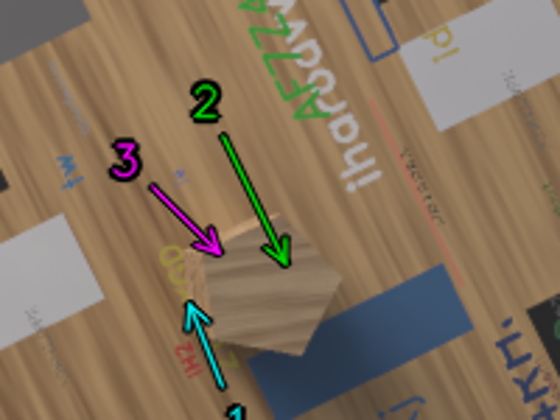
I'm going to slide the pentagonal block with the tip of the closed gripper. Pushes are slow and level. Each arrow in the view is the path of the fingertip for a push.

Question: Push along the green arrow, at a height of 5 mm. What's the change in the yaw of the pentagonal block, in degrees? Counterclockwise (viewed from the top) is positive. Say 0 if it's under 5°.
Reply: -39
